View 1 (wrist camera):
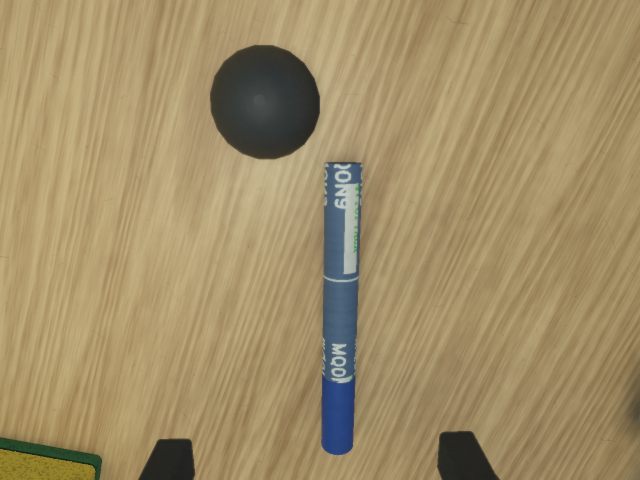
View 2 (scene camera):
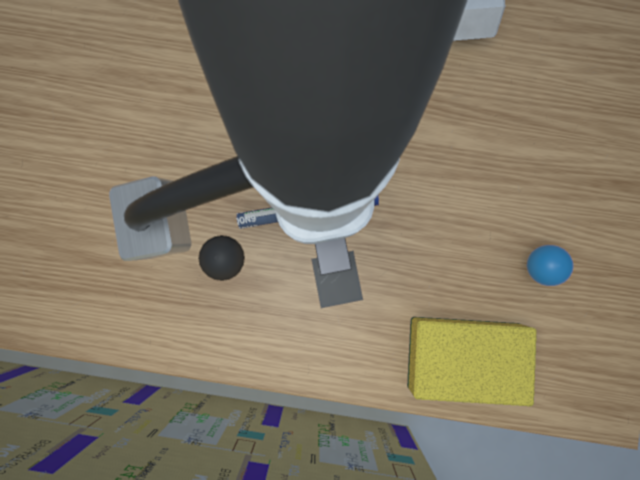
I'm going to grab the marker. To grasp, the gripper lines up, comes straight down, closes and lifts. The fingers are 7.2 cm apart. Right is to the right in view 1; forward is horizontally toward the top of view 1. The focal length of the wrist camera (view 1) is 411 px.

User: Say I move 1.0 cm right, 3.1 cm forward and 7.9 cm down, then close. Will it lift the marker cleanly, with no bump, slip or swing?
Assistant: Yes.
